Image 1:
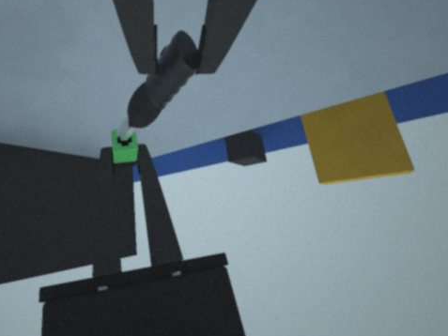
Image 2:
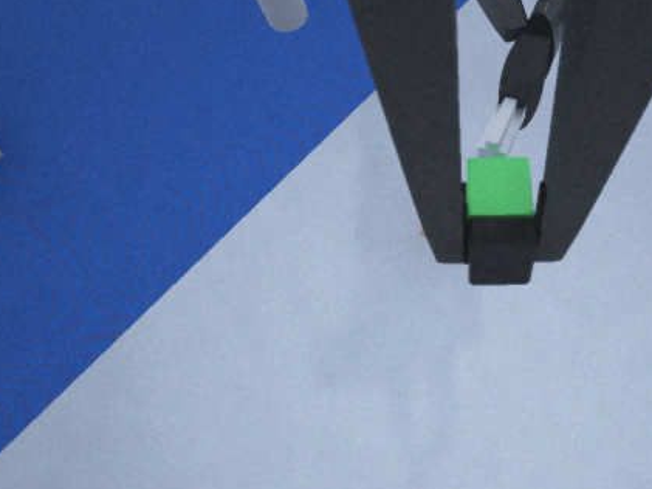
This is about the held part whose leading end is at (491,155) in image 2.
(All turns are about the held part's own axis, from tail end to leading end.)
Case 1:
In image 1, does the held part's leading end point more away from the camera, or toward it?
away

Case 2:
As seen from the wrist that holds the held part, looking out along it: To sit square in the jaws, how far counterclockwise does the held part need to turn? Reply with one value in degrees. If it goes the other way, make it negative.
-9

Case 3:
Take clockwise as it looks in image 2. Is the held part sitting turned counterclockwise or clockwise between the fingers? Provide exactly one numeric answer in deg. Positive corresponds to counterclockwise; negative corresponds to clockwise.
-9
